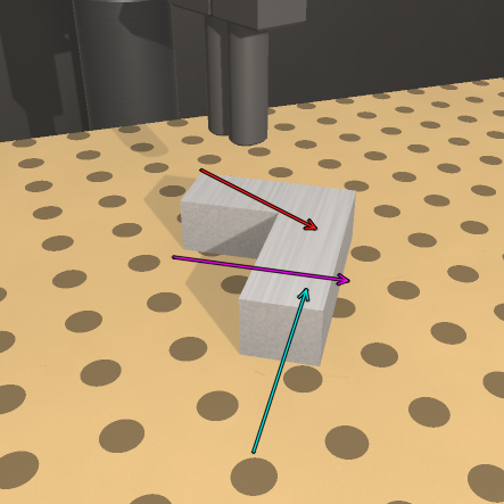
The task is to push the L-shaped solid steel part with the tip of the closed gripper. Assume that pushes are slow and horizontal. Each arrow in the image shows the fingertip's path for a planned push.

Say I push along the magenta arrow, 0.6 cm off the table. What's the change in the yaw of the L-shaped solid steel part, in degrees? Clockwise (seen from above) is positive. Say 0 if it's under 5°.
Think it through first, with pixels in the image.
The push goes from (173, 257) to (347, 280).
In the image, it goes mostly right.
The center of mass is at (281, 246). Projected to the push's height, it's at (281, 258).
The push's line passes below the center of mass.
Pushing right, below the center of mass, turns it counterclockwise.
Answer: -39
